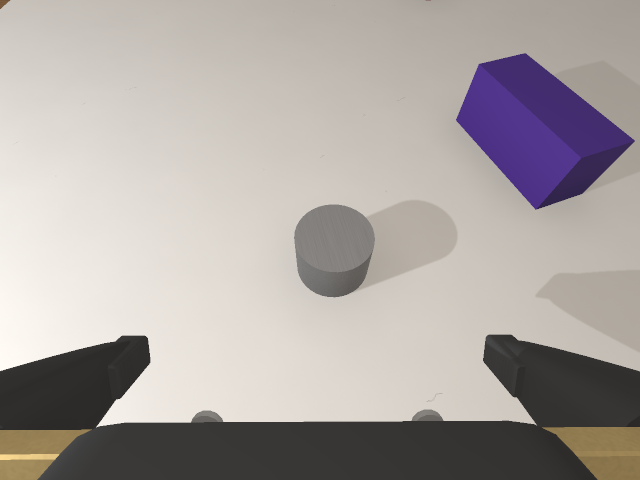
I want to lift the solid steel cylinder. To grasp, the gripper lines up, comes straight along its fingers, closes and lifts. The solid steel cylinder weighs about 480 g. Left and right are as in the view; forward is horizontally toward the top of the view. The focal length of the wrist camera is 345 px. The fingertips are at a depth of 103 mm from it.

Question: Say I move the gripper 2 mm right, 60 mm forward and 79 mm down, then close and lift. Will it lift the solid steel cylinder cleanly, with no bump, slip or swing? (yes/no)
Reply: no

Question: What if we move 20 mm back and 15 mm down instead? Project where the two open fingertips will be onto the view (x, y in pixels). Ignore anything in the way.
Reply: (152, 430) and (480, 428)

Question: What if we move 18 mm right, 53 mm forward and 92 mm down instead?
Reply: (264, 302) and (428, 301)

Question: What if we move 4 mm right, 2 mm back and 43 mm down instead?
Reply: (203, 382) and (451, 381)

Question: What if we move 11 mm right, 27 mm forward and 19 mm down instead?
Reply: (218, 290) and (474, 290)
